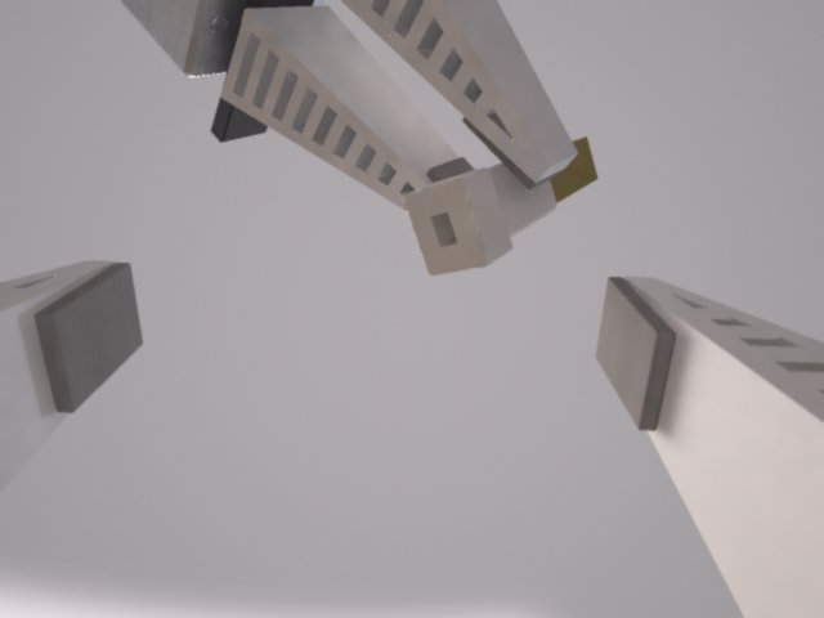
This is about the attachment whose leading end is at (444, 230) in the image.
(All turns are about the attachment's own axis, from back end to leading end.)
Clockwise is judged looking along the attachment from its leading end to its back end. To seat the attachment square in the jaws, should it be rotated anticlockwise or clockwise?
Anticlockwise
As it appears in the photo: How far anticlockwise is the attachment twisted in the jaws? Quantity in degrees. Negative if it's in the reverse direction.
-31
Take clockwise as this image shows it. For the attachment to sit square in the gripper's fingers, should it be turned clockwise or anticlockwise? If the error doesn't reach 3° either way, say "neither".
Anticlockwise
